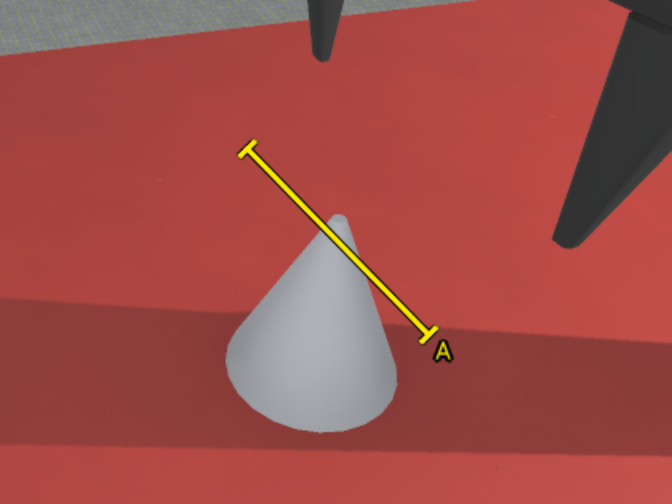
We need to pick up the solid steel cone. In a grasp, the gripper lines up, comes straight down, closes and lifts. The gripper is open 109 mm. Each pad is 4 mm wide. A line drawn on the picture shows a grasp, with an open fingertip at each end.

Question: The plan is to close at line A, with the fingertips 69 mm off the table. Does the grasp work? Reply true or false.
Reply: false
